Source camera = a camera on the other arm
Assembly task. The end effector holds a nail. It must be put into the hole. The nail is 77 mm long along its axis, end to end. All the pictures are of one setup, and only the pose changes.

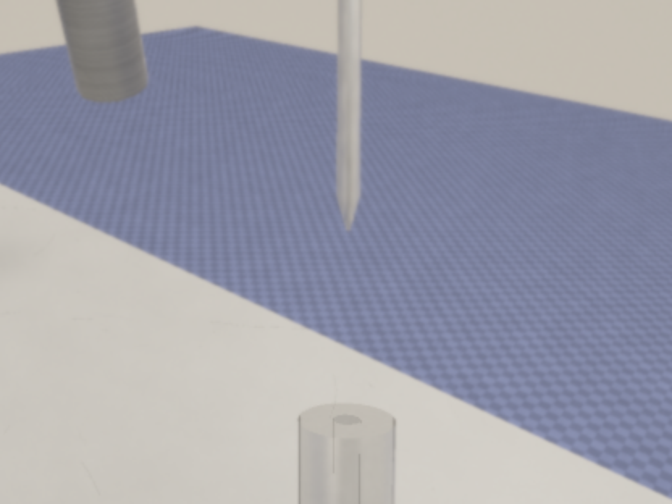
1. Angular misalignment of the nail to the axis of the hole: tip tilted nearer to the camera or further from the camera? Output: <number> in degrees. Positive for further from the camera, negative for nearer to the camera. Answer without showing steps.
0
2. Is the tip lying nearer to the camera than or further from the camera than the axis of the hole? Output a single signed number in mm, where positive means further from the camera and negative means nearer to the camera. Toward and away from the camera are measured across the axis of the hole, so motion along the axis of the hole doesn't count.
0.0
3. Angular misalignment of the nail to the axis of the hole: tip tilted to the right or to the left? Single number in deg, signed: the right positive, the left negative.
0
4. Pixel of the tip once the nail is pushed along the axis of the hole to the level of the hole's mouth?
[346, 419]

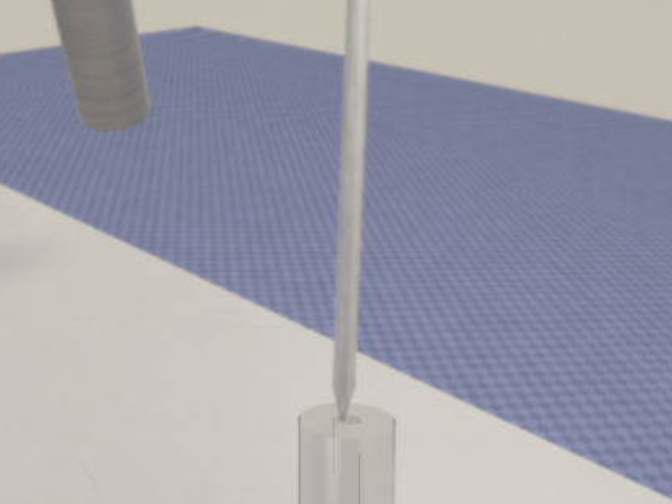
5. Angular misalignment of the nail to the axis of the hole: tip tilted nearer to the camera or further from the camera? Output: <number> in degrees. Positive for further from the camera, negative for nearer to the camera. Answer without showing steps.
-1
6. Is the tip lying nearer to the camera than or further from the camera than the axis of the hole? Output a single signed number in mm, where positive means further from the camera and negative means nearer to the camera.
-0.8
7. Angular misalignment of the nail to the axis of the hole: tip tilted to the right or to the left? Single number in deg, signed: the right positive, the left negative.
-2
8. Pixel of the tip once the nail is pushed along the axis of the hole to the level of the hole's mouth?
[342, 422]

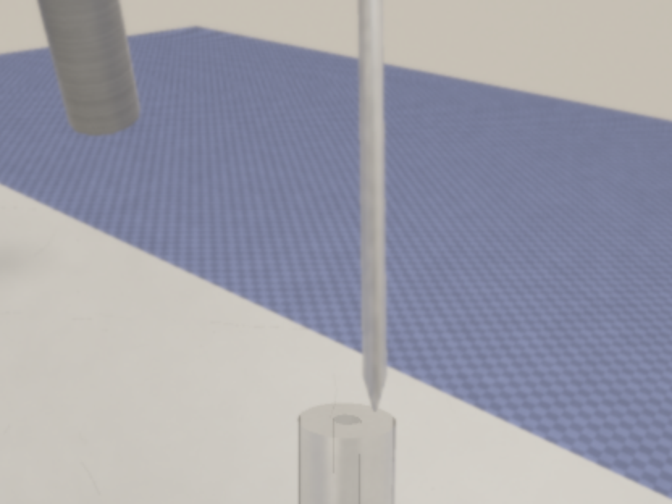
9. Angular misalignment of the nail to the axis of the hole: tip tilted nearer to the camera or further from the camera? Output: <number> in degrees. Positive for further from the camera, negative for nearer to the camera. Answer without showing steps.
0
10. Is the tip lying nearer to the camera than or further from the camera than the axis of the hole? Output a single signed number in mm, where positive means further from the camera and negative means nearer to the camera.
-3.2
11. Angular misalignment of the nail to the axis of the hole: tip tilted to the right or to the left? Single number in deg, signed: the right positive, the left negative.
+1
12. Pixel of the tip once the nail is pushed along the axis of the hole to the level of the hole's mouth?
[374, 431]
